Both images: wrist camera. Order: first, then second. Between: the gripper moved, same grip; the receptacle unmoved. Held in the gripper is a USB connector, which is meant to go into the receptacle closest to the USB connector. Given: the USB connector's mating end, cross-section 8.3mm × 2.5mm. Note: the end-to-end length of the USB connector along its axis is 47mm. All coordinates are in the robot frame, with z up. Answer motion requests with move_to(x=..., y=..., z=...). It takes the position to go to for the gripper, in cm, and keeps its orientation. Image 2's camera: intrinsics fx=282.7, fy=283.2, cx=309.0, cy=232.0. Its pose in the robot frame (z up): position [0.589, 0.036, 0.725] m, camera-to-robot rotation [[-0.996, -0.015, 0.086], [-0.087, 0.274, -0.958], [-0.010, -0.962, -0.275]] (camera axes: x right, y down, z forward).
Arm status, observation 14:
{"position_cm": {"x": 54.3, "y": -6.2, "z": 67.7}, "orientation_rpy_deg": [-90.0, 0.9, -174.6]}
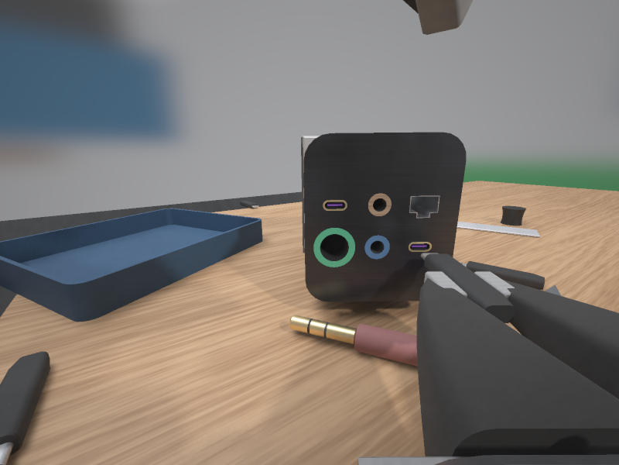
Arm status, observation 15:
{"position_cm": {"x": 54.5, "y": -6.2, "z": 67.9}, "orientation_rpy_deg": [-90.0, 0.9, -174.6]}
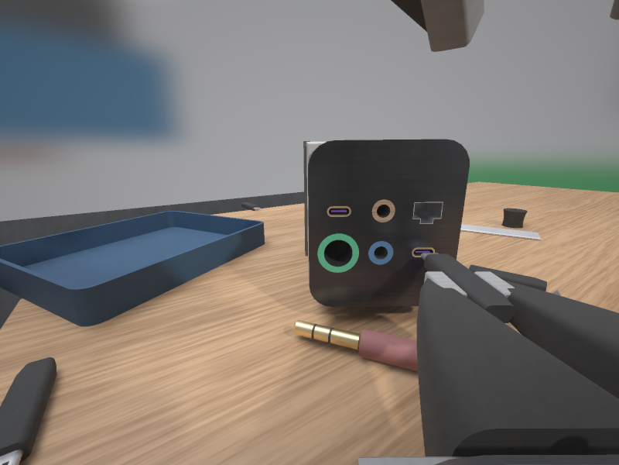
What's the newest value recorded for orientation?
[-90.0, 0.9, -174.6]
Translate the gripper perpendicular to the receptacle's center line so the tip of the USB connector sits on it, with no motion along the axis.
move_to(x=54.6, y=-6.2, z=67.9)
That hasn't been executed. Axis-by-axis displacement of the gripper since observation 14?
{"x": 0.2, "y": 0.0, "z": 0.2}
